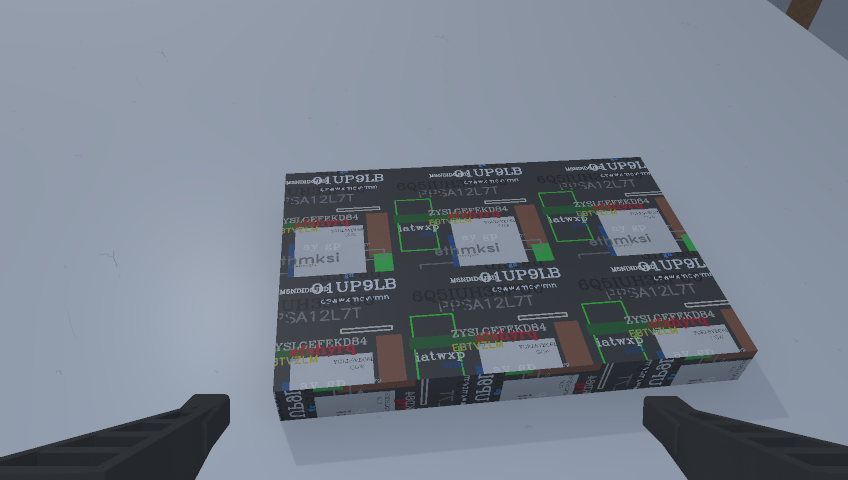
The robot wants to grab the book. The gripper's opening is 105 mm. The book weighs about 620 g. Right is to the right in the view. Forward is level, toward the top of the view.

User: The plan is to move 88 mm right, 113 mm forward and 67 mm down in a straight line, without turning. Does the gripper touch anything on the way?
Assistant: No.
